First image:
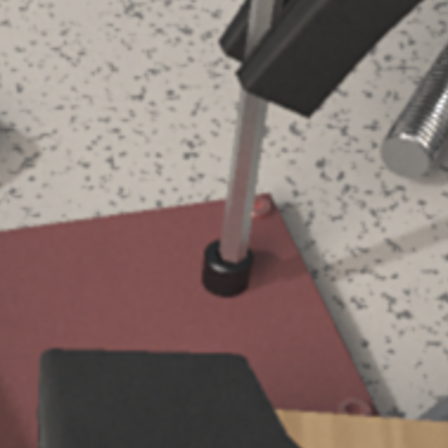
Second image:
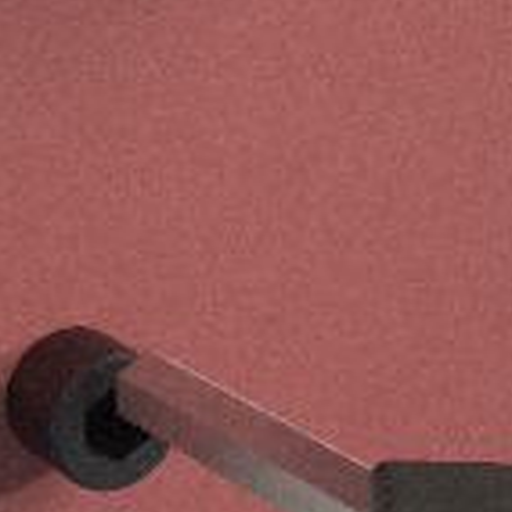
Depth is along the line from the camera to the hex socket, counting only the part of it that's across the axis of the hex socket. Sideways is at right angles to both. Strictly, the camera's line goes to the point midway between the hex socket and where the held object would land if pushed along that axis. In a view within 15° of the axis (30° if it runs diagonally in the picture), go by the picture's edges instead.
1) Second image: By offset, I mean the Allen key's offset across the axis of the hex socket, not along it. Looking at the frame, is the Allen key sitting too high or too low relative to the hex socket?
Too high
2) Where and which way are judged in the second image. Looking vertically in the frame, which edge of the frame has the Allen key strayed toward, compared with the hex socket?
The top edge
